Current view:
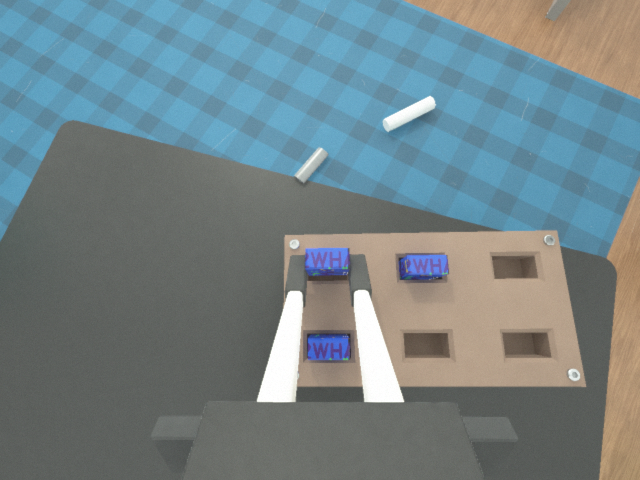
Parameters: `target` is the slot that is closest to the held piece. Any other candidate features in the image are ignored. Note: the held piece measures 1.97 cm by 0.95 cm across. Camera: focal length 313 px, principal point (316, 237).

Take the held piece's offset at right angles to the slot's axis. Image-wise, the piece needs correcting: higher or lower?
Lower
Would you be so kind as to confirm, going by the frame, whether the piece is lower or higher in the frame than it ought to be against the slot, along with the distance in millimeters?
Higher, 1.2 mm
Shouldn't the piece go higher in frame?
No
